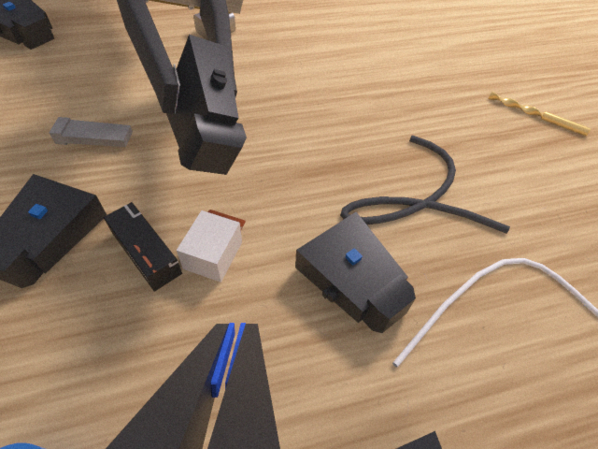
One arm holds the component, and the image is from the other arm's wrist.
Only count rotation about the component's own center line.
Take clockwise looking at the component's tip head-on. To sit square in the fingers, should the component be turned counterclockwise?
Yes
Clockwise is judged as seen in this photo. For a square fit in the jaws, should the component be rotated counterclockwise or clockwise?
Counterclockwise
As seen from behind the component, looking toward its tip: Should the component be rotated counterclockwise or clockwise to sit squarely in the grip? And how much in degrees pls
Clockwise, 11°
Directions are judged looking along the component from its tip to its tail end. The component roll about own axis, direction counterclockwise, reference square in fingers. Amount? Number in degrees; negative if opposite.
-11
